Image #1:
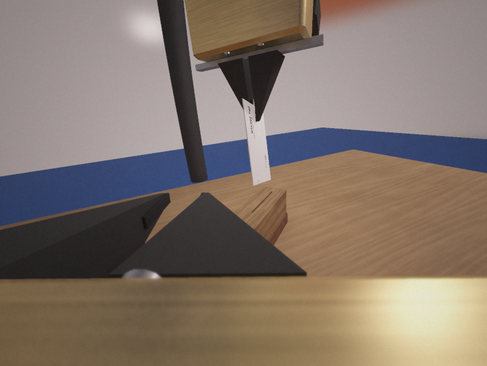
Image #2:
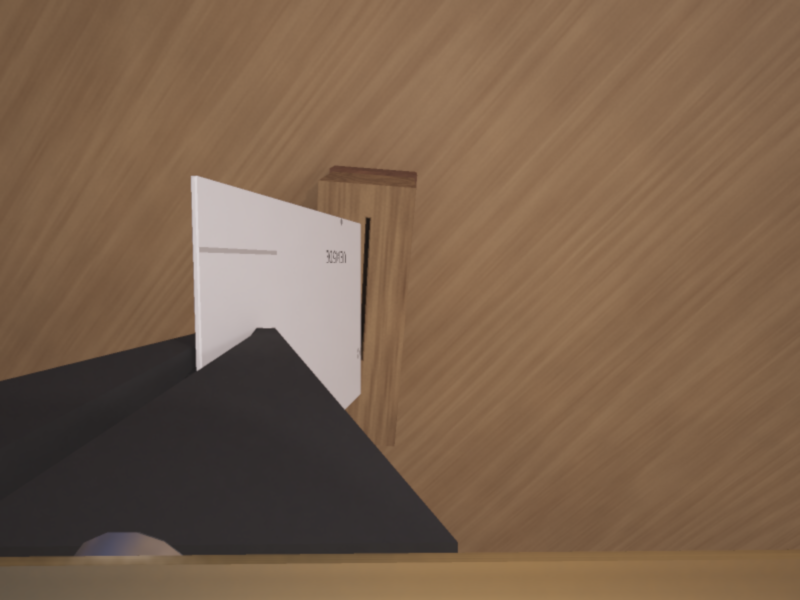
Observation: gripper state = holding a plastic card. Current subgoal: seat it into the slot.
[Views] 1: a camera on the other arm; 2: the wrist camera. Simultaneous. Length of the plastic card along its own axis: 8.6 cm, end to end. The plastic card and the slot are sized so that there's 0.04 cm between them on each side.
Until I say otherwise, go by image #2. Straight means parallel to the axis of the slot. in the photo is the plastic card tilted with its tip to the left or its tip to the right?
right

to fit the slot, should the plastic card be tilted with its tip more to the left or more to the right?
left

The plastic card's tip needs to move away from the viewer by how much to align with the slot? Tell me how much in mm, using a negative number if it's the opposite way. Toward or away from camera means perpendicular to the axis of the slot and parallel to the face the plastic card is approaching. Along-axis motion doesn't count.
+2.1

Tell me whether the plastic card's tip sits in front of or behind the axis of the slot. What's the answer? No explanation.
in front

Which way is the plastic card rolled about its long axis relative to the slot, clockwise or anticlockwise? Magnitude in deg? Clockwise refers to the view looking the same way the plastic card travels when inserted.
anticlockwise, 5 deg

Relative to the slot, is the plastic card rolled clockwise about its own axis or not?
no

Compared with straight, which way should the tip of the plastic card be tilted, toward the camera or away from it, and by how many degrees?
Toward the camera, 12°
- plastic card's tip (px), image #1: [262, 182]
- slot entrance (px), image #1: [262, 200]
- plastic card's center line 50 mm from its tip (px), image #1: [257, 138]
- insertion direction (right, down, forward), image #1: [0.09, 0.92, 0.38]
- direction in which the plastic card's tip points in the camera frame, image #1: [0.13, 0.99, 0.07]
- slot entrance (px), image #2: [363, 293]
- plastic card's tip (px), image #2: [359, 309]
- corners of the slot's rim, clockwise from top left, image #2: [365, 219], [370, 220], [362, 359], [358, 359]
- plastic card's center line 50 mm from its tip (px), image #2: [297, 332]
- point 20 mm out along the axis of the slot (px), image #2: [359, 313]
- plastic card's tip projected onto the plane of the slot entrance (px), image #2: [364, 287]
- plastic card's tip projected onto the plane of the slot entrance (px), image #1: [263, 200]

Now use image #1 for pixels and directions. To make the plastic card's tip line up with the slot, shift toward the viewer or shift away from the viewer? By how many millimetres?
toward, 1.8 mm

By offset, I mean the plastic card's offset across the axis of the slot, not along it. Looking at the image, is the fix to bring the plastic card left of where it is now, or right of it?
The fix is to bring it left.

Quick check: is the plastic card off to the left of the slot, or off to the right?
It's off to the right.
